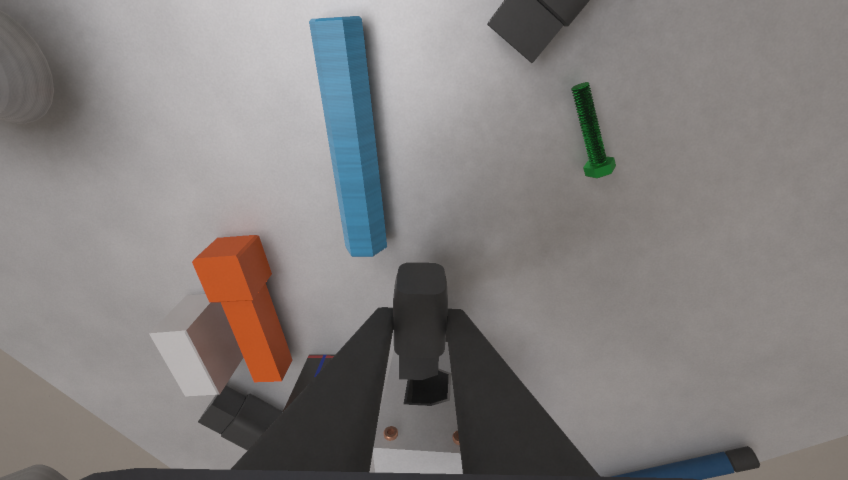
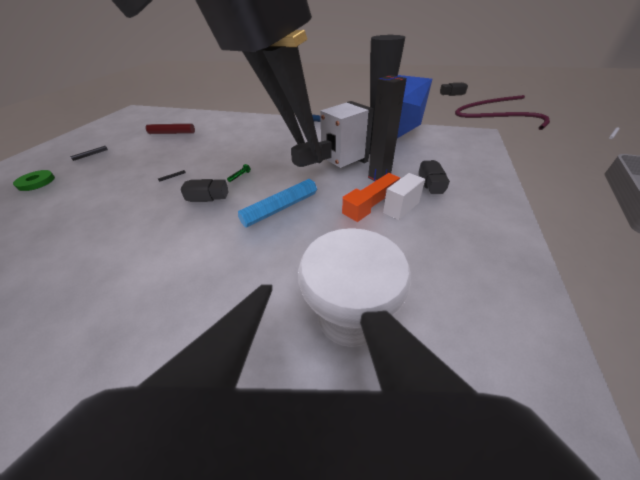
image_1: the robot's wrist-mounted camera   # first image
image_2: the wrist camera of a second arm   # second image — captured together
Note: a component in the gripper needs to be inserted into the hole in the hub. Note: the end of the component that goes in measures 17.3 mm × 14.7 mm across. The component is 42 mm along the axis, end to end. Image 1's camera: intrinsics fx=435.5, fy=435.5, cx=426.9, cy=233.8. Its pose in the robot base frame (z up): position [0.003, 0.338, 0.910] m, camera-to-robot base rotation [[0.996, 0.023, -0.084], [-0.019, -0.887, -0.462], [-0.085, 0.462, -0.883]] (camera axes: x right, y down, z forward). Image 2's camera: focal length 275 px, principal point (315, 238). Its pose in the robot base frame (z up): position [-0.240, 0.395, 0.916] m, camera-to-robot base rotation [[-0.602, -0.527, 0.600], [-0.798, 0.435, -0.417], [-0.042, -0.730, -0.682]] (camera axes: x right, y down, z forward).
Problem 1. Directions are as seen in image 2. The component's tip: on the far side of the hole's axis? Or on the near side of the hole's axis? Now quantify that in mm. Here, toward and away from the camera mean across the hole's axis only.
1.5 mm to the near side
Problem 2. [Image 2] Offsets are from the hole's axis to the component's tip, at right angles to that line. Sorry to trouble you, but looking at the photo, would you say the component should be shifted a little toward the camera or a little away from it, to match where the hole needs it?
away
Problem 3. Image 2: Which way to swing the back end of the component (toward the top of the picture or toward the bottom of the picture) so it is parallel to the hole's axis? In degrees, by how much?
5 deg down
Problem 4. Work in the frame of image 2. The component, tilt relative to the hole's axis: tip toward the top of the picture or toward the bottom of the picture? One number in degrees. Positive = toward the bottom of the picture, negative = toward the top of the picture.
5
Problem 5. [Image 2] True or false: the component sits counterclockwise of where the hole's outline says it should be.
True.
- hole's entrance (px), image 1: (428, 385)
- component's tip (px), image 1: (419, 362)
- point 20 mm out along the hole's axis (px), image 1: (427, 346)
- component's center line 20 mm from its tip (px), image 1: (420, 324)
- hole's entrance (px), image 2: (330, 141)
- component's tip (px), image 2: (327, 148)
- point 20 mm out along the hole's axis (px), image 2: (316, 146)
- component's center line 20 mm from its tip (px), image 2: (312, 152)
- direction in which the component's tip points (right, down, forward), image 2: [0.83, -0.36, 0.43]
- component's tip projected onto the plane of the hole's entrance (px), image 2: (333, 146)
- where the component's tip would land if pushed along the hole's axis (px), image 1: (419, 377)
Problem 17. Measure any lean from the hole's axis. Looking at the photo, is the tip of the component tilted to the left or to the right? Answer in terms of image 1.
To the left.
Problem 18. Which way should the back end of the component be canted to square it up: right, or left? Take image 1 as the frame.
It should be canted left.
